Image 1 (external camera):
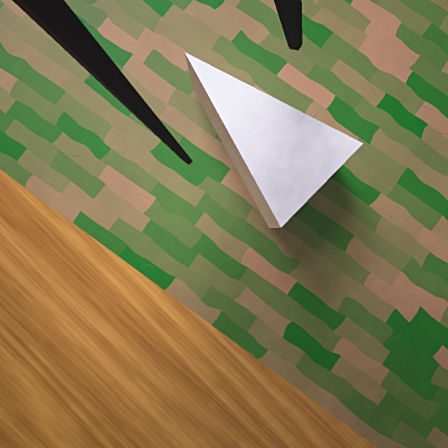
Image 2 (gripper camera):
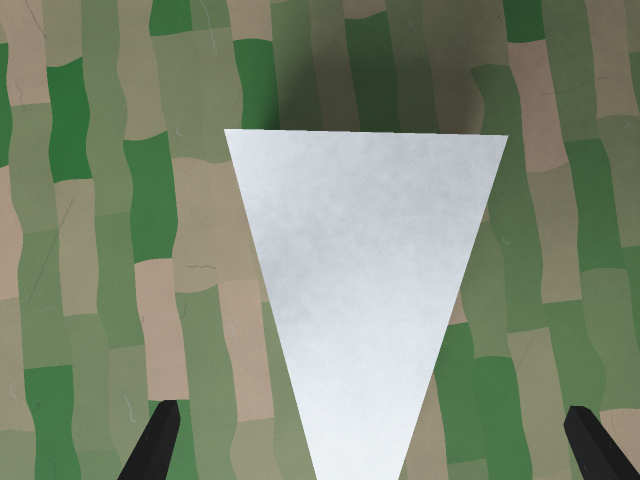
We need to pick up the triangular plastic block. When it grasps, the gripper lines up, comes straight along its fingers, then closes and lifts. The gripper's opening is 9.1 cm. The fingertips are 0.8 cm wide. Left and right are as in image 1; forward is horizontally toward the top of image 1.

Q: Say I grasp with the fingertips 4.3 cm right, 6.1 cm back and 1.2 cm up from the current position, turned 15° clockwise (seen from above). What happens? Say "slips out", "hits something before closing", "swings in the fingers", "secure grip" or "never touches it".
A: never touches it
